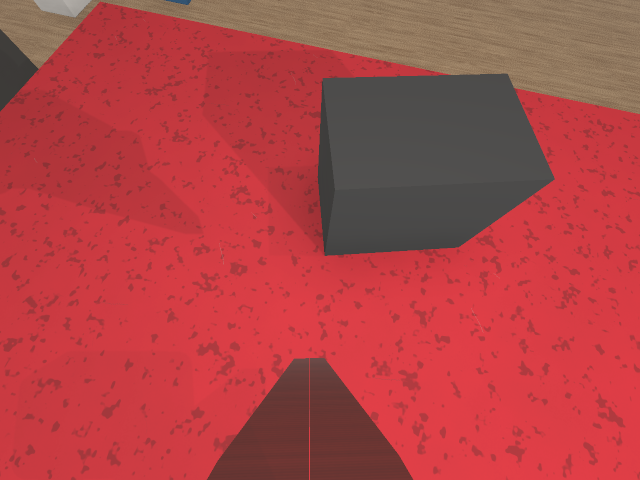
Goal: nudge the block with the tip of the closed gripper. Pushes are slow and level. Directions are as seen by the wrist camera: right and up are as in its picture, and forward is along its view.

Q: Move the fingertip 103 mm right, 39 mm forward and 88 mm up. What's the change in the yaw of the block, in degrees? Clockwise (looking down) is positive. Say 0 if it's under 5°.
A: -24

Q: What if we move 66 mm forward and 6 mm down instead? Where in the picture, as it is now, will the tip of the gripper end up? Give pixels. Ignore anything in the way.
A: (313, 325)

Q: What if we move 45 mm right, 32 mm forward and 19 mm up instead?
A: (406, 295)
